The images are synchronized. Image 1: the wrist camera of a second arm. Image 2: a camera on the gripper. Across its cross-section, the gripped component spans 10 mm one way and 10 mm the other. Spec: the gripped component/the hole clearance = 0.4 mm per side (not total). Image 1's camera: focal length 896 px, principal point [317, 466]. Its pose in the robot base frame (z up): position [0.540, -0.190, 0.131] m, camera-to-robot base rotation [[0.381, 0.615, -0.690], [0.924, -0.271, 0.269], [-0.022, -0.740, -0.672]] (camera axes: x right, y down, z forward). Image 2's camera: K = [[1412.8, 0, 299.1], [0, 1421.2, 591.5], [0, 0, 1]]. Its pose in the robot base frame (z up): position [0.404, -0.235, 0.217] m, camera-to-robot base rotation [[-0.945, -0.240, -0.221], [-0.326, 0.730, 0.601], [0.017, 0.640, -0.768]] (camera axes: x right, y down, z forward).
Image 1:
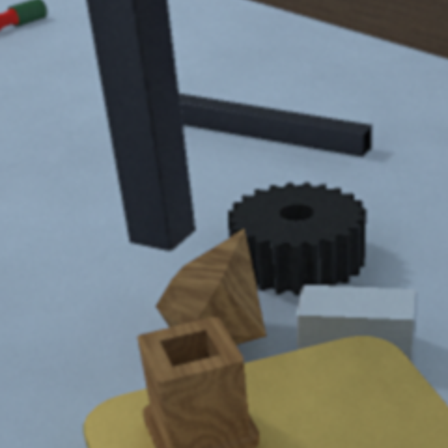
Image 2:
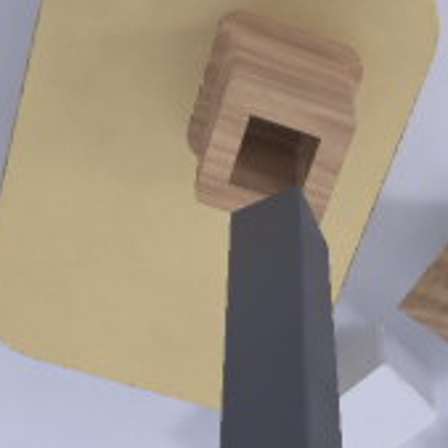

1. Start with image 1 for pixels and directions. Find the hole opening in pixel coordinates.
[189, 347]

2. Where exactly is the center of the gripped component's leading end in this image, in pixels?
[162, 235]

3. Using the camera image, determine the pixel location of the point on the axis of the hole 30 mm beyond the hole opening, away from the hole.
[171, 221]

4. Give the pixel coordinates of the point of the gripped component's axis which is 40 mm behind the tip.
[130, 19]

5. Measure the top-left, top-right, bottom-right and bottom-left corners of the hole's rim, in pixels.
[159, 340], [205, 329], [220, 355], [172, 367]

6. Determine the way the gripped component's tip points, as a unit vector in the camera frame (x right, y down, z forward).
[0.02, 0.74, 0.67]

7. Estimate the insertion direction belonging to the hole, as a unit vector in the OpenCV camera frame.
[0.02, 0.74, 0.67]

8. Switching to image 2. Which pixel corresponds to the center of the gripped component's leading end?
[279, 232]

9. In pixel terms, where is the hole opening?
[274, 160]

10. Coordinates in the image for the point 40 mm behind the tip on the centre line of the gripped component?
[281, 397]

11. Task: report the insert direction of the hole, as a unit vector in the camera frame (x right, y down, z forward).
[-0.02, -0.64, 0.77]

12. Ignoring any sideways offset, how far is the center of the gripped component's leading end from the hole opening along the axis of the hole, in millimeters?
27.5 mm

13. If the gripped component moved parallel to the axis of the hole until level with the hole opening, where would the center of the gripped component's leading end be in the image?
[278, 147]

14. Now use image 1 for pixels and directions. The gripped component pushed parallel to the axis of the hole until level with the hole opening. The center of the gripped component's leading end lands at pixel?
[180, 350]

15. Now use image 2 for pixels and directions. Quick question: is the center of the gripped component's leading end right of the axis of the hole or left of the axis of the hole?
right

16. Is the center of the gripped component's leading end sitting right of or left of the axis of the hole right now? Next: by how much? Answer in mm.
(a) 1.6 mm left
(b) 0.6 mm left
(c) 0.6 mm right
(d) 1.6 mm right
c

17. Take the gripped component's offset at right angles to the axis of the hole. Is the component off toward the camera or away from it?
toward

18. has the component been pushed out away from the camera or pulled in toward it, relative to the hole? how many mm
pulled in toward the camera, 2.0 mm

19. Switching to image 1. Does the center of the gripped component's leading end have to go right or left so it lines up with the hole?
right

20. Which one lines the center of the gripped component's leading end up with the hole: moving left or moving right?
right
